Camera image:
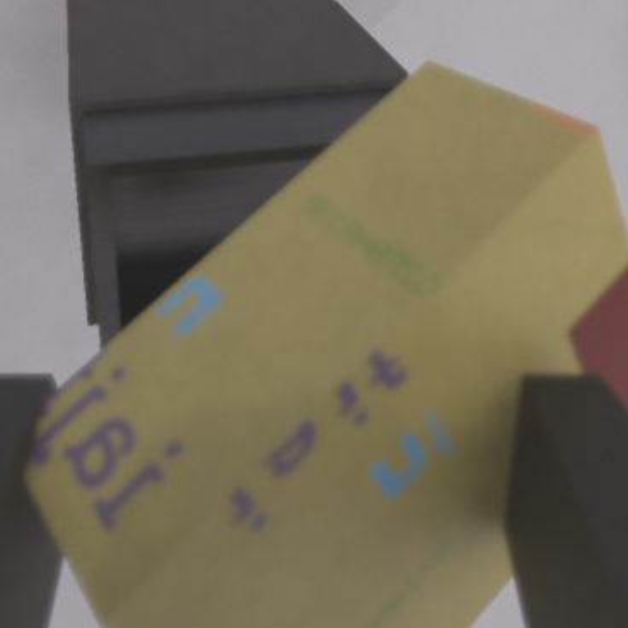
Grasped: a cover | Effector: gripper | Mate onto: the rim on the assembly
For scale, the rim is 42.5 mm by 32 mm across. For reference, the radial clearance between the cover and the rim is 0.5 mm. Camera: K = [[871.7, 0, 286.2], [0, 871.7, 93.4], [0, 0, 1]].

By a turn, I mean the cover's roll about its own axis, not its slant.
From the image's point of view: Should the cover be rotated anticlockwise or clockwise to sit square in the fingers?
Clockwise

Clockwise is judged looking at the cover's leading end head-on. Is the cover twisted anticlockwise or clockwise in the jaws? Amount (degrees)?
28.5° clockwise
